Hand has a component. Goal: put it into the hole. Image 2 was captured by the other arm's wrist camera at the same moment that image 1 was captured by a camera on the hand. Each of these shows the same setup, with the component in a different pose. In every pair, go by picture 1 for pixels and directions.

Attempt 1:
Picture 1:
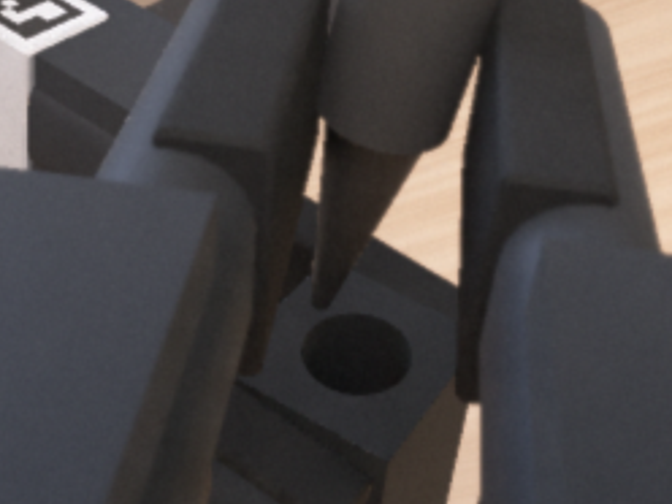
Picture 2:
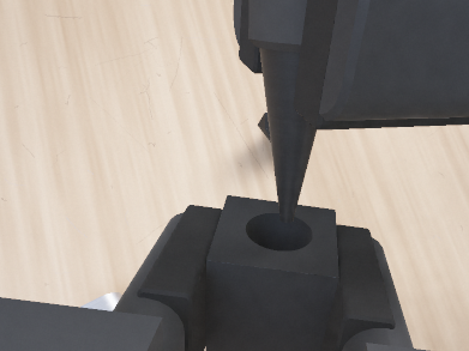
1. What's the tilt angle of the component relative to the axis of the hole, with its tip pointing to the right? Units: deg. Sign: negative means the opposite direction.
-9
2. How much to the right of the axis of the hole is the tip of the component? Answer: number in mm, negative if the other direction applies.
-5.0
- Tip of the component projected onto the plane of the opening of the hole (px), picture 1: (316, 338)
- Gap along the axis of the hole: 5.8 mm

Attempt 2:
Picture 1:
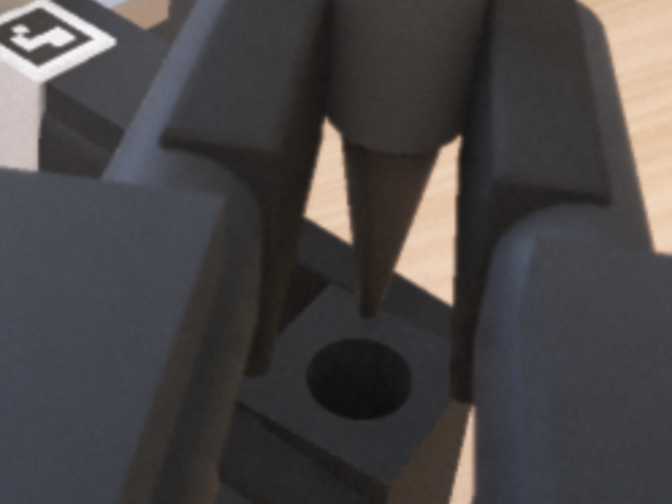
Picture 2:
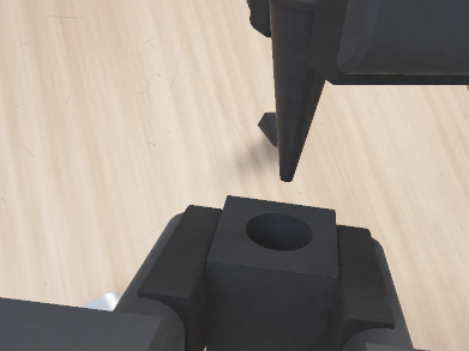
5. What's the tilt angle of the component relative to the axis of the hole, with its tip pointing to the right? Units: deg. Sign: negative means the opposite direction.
0
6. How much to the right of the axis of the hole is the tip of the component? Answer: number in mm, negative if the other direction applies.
0.0
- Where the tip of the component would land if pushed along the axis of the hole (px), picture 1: (359, 377)
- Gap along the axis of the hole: 11.2 mm

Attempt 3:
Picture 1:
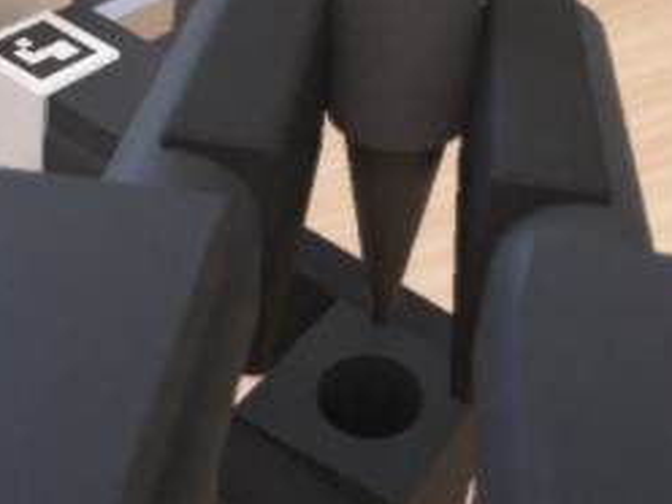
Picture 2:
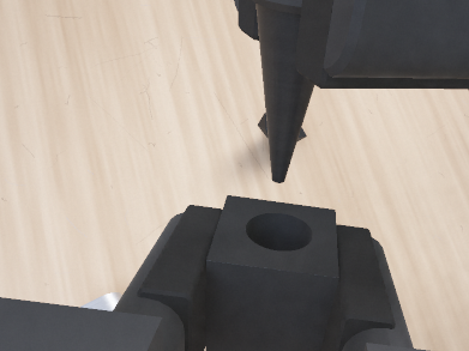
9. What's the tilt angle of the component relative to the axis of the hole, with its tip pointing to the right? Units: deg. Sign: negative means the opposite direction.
2
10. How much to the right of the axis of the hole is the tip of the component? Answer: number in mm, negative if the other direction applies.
0.0
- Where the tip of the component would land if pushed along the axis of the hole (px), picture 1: (371, 385)
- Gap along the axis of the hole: 11.2 mm

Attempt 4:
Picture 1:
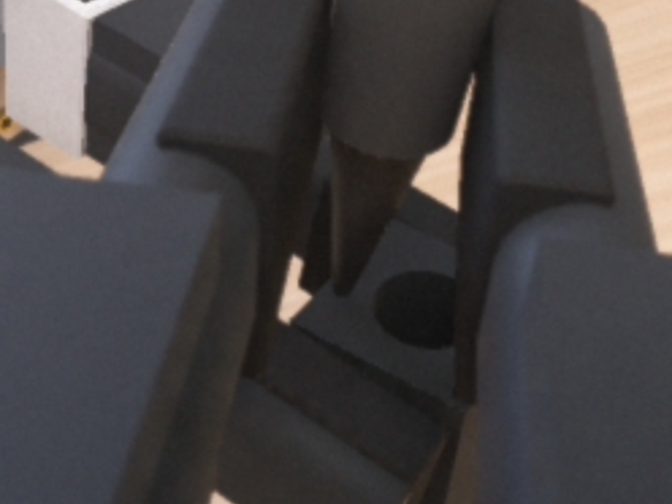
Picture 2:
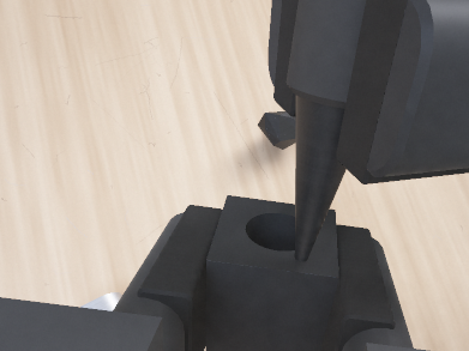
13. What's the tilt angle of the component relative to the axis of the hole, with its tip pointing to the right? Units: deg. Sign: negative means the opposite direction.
-6
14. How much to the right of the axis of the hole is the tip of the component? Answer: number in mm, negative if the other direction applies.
-10.5
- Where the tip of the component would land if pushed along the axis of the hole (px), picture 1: (341, 295)
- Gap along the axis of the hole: 1.0 mm
